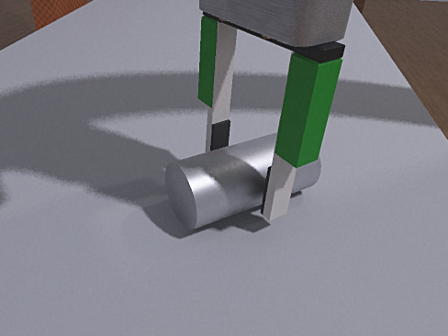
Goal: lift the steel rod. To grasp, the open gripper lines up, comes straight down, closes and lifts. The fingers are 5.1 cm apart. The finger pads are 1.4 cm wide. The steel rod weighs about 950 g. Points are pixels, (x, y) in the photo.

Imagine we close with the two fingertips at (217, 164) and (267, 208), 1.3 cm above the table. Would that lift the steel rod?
Yes
